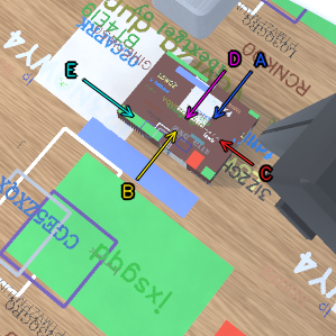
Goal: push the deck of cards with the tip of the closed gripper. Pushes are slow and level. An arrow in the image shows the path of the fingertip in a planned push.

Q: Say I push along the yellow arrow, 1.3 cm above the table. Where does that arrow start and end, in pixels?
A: From [137, 179] to [175, 132]

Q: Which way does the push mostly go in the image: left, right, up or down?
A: up

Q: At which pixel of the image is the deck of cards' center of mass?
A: [187, 117]

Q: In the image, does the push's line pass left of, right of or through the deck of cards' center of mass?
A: Through it

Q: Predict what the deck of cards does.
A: It slides along with almost no turn.
